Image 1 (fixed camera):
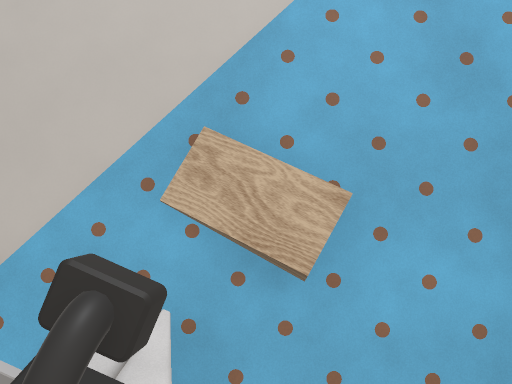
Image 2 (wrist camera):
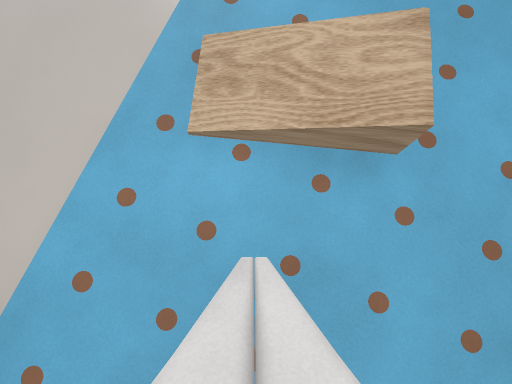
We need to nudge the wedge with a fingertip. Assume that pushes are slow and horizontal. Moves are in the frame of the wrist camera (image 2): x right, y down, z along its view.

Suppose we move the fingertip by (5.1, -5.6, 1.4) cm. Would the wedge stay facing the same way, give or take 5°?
No.

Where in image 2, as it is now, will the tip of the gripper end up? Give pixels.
(392, 115)
